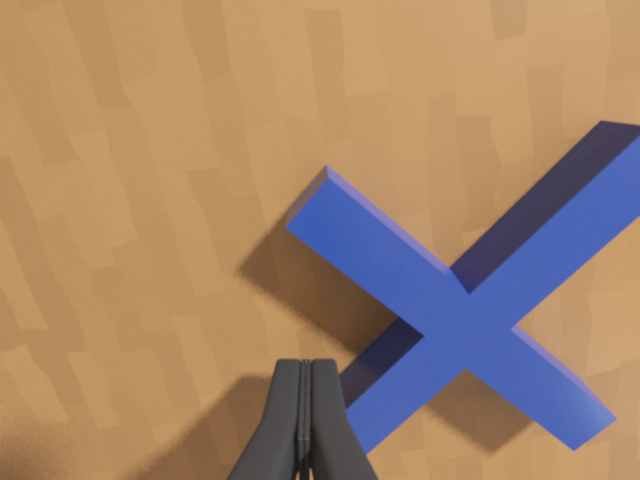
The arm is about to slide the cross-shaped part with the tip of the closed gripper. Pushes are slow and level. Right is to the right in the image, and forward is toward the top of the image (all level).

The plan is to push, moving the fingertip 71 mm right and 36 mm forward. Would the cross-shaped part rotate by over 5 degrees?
Yes.

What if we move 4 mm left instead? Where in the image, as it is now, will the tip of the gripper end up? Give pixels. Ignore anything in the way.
[294, 383]
